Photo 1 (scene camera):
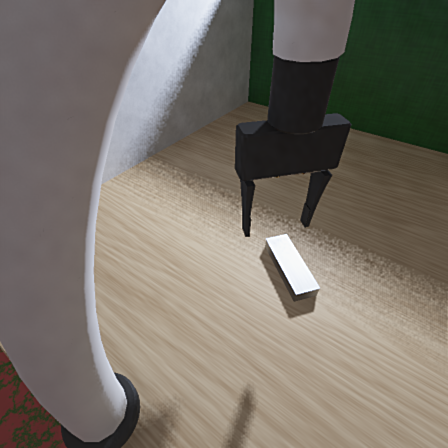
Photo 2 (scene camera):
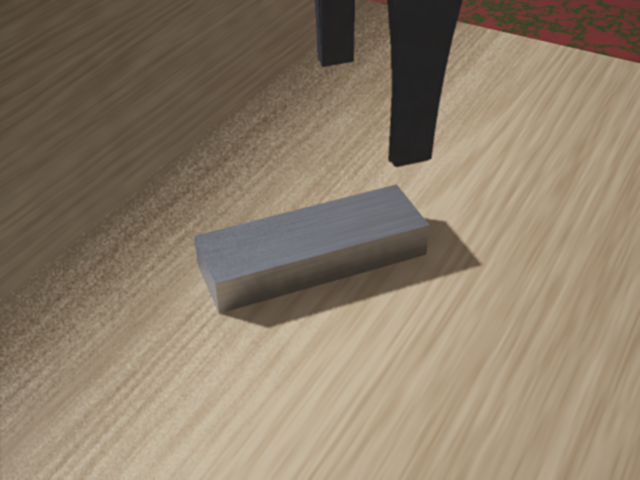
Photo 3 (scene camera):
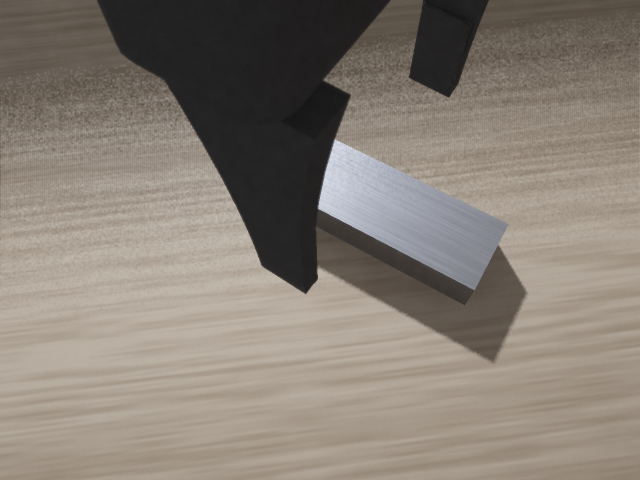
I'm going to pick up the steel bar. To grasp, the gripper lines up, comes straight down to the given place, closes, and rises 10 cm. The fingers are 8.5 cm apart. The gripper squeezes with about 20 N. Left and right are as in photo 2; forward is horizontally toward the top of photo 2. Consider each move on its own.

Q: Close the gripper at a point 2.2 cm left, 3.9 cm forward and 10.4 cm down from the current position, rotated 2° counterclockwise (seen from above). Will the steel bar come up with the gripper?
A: No

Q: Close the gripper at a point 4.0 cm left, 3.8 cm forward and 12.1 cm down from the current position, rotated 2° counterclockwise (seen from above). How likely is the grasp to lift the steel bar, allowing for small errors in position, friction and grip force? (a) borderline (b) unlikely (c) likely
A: c

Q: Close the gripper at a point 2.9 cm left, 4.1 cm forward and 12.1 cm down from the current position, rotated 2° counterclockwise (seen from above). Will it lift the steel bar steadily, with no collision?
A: Yes.

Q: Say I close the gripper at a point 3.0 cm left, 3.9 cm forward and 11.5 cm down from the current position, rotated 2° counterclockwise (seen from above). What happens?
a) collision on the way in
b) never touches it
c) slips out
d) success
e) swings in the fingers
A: d

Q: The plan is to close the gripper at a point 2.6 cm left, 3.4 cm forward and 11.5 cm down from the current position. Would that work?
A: Yes.

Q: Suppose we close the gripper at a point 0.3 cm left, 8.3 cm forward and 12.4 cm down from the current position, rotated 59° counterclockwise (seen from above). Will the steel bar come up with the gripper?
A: No
